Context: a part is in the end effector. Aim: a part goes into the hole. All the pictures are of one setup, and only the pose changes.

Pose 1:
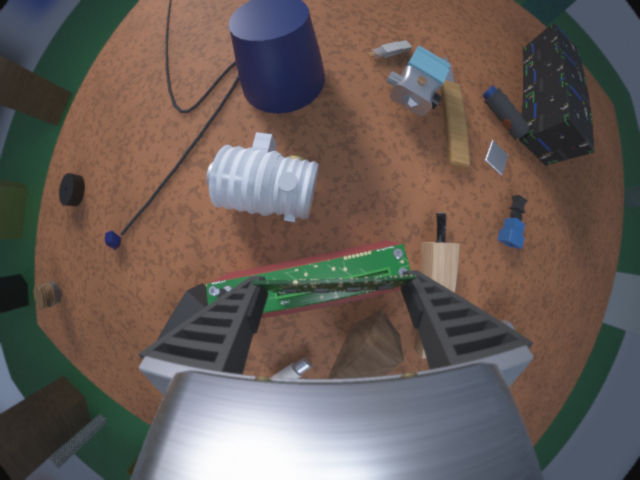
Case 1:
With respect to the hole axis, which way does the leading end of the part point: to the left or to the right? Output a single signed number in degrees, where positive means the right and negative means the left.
0

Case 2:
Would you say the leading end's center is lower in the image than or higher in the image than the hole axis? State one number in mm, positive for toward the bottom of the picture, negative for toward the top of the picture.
4.2

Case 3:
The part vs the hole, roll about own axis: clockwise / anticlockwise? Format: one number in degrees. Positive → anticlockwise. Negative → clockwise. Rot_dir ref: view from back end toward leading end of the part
-10

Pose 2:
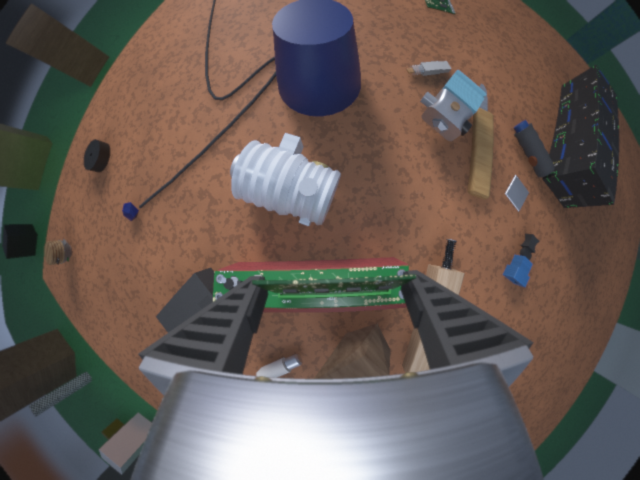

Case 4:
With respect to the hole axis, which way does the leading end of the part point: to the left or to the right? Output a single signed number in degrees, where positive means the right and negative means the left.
0

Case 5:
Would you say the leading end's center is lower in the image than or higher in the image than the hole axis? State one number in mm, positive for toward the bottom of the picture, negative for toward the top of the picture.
0.0

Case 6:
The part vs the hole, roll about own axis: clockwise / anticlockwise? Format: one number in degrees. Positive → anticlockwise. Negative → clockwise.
0

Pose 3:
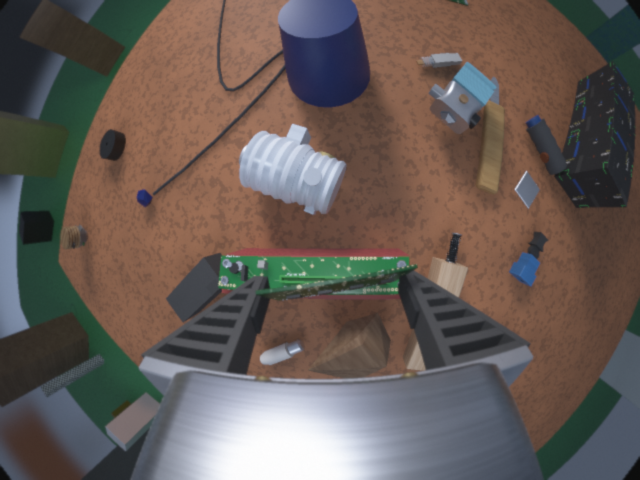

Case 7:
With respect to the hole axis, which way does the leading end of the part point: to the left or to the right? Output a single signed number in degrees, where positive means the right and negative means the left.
-3

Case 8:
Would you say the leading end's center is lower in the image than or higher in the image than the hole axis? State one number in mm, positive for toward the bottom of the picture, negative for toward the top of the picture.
6.9

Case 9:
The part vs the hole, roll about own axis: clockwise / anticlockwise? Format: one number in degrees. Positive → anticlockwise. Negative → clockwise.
10

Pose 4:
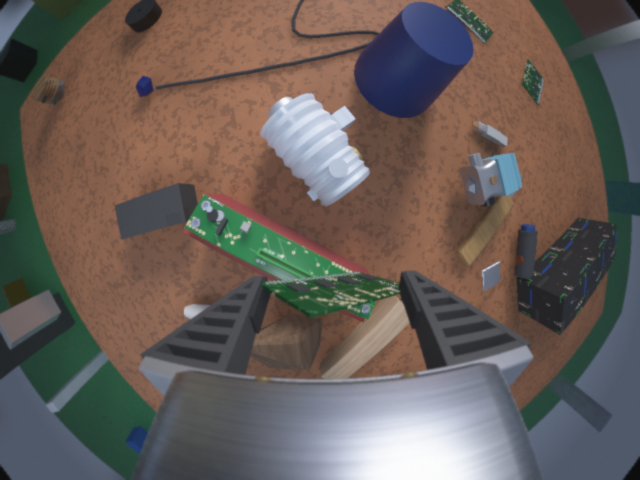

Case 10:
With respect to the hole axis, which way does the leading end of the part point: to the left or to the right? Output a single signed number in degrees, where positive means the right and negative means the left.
-24

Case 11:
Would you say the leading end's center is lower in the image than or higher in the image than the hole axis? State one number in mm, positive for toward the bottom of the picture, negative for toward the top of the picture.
0.1

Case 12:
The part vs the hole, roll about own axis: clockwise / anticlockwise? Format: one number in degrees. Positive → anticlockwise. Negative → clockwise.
28

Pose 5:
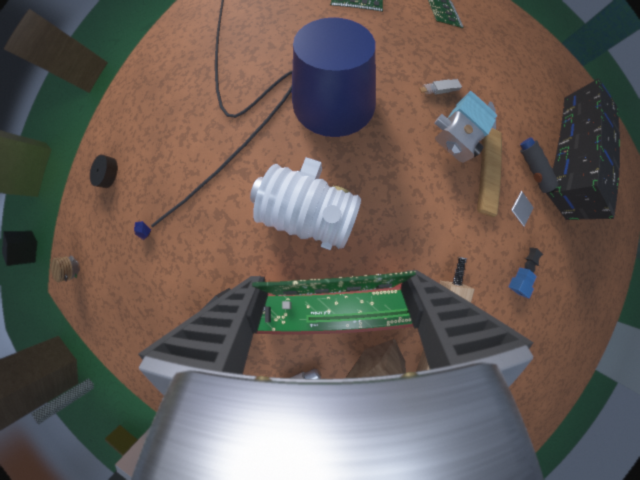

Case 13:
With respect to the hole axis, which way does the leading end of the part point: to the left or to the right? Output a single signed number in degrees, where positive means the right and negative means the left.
0

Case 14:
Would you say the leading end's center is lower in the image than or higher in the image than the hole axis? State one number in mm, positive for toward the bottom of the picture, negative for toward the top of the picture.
-13.2

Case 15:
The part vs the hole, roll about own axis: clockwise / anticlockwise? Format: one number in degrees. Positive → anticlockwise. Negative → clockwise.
1

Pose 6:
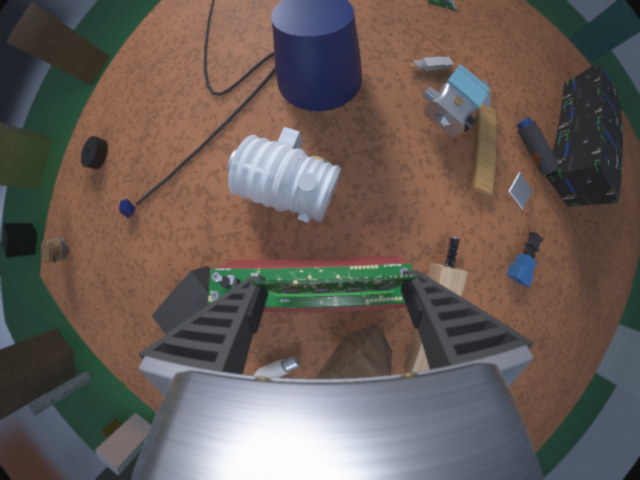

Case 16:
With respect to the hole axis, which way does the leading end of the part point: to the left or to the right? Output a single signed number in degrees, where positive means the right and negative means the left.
0

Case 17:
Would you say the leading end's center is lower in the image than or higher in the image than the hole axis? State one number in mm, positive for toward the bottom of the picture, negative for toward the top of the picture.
0.1

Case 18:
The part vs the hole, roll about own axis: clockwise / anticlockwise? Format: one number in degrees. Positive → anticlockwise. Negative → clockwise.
0

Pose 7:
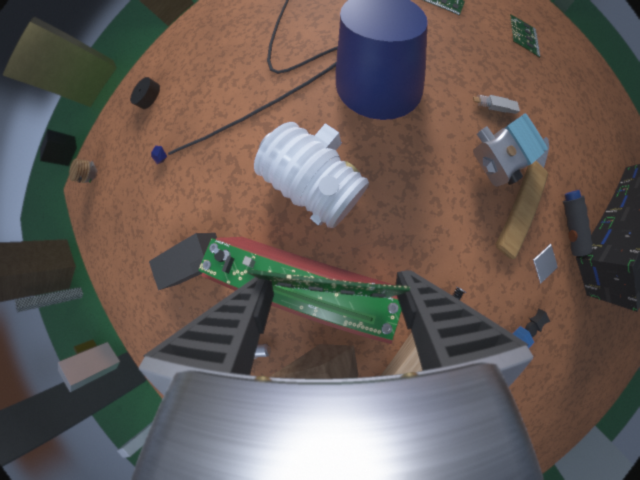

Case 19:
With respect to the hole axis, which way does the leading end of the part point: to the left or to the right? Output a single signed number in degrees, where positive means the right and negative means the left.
0

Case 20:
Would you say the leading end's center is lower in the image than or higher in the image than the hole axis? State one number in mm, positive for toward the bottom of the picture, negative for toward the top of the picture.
-5.6

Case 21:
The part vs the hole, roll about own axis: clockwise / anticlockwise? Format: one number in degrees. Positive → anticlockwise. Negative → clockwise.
12

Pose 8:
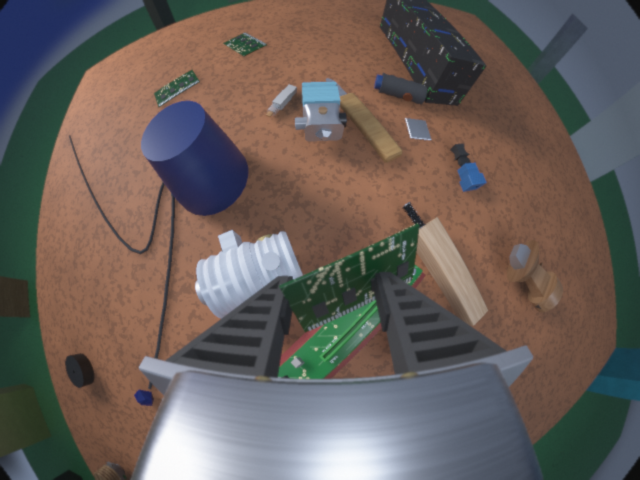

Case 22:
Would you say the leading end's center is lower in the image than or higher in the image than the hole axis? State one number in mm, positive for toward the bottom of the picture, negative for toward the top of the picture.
-4.4

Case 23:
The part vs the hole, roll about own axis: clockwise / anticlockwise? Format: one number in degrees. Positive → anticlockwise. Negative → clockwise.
-18
